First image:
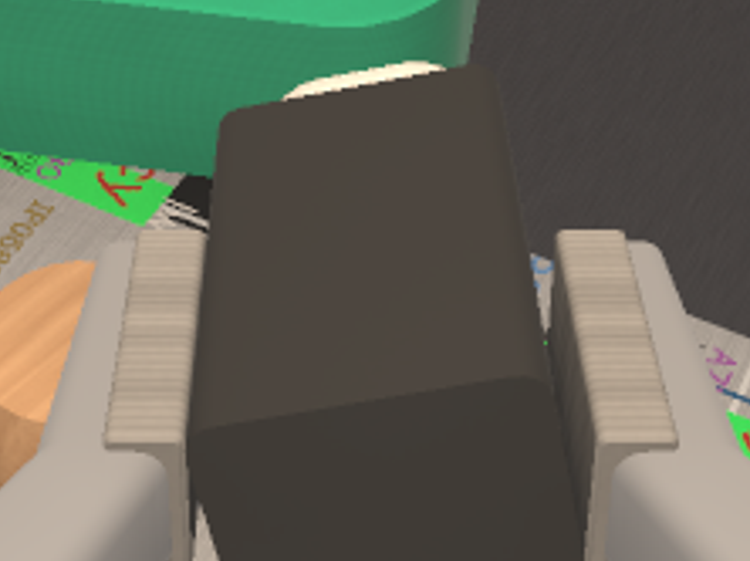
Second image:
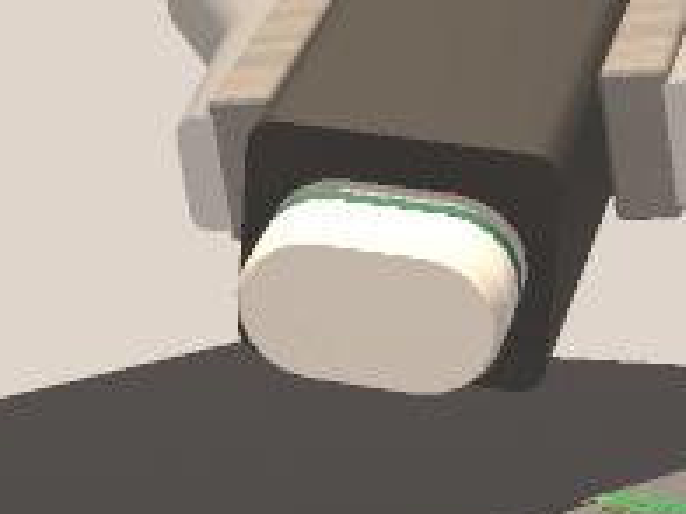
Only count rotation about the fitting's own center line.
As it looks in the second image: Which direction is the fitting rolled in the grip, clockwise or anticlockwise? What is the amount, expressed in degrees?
clockwise, 12°
